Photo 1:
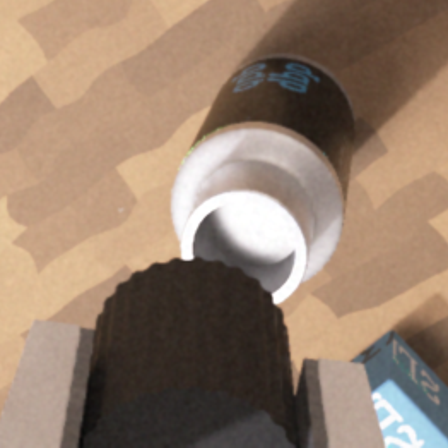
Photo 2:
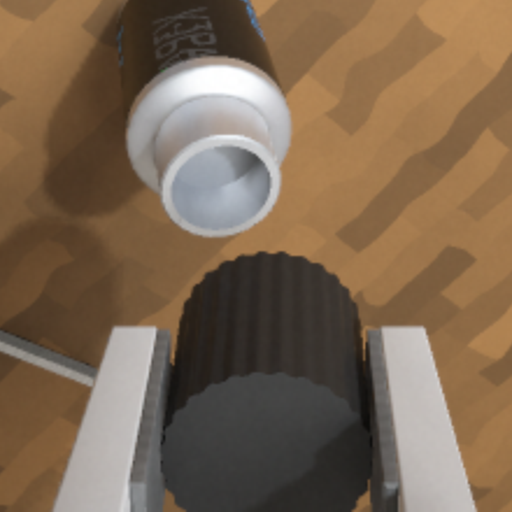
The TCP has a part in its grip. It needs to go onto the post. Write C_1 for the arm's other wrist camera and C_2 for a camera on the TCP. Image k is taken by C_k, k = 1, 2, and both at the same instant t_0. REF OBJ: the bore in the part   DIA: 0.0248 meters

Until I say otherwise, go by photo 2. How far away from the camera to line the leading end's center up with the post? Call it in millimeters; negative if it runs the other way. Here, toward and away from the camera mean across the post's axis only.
-2.6

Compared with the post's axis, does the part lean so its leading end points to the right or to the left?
Right

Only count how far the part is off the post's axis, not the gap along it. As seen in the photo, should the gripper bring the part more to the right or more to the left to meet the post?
It should bring it more to the left.

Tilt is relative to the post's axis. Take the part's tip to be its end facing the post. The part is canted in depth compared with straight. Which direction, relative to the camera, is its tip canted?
Away from the camera

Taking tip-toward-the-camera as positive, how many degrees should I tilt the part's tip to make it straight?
7 degrees

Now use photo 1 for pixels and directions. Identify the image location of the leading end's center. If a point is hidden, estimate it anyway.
[191, 341]

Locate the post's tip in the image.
[243, 251]

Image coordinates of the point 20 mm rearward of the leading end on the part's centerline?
[188, 440]

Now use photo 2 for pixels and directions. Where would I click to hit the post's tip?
[221, 188]

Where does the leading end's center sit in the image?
[270, 329]

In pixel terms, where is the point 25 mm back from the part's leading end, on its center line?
[267, 448]

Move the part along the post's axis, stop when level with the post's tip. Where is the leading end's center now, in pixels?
[238, 195]

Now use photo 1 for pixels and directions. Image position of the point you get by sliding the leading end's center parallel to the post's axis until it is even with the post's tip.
[227, 236]

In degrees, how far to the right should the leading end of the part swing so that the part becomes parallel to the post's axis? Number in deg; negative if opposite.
11

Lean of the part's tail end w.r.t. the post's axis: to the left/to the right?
Right
